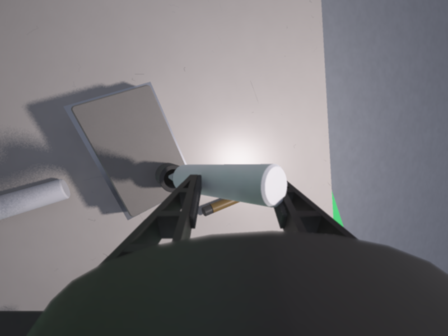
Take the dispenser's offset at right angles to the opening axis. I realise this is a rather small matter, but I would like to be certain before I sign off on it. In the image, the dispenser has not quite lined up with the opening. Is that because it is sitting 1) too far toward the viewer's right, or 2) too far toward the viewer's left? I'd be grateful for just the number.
2

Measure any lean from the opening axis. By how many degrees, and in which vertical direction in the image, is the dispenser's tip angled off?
3° down

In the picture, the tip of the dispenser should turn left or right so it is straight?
right

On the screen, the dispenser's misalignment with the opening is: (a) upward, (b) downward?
(a) upward
